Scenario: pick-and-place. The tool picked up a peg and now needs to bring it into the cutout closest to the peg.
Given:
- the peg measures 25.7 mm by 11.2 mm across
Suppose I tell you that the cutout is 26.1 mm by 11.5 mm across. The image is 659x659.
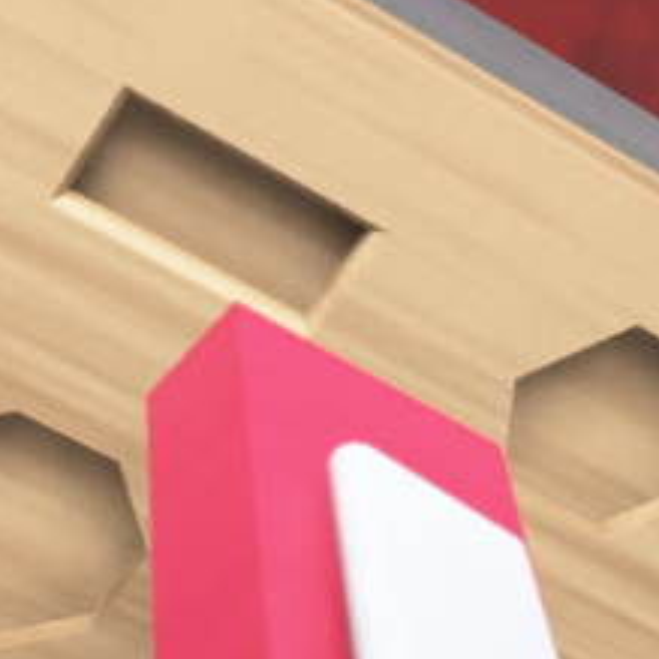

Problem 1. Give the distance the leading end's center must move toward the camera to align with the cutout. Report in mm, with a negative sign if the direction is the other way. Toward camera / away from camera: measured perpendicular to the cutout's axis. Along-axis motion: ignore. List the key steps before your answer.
Leading end at (326, 420), cutout at (219, 217)
Gap along the axis ≈ 29.2 mm
Pushed straight in, it lands at (300, 243)
Its miss has a component of 33.4 px away from the camera
Scale that way ≈ 9.77 px/mm
Offset = 33.4 / 9.77 = 3.4 mm
Answer: +3.4
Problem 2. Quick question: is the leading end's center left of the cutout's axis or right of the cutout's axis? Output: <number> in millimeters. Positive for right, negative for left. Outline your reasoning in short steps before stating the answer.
Leading end at (326, 420), cutout at (219, 217)
Gap along the axis ≈ 29.2 mm
Pushed straight in, it lands at (300, 243)
Its miss has a component of 78.2 px right
Scale that way ≈ 10.99 px/mm
Offset = 78.2 / 10.99 = 7.1 mm
Answer: +7.1
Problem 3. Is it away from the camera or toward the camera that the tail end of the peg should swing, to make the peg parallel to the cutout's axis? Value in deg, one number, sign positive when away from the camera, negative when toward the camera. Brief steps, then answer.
Leading end at (326, 420)
10 mm back along its center line: (340, 517)
If it were straight, that would be at (337, 498)
The difference has a component of 19.7 px away from the camera
At about 11.49 px/mm, that's 19.7 / 11.49 = 1.7 mm
Its tail end leans asin(1.7 / 10) = 10° that way, so its leading end points toward the camera
Answer: -10
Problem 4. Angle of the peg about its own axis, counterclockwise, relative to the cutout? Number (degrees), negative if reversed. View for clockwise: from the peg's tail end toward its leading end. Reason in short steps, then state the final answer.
Across its leading end, its midline runs from (281, 464) to (373, 374)
Matched to the cutout, that would run from (285, 466) to (368, 372)
So it's rolled about 4° clockwise
Answer: -4
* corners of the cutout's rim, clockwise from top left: (128, 98), (374, 236), (305, 329), (63, 199)
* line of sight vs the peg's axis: 44 degrees
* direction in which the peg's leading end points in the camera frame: [-0.04, -0.59, 0.81]
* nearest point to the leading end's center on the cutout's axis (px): (228, 391)
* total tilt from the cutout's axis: 10 degrees
